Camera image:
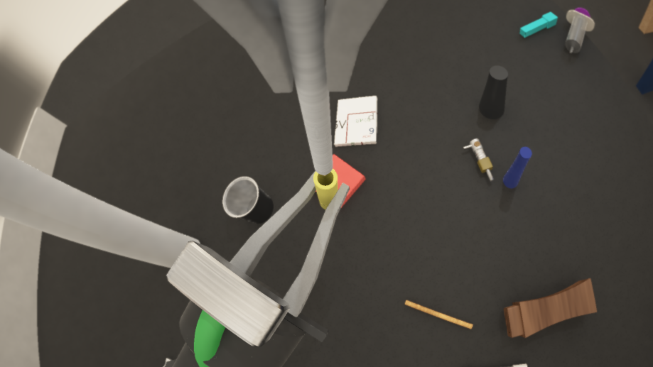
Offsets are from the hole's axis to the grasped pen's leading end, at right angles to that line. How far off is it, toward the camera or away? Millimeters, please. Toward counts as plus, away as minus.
+2.5 mm
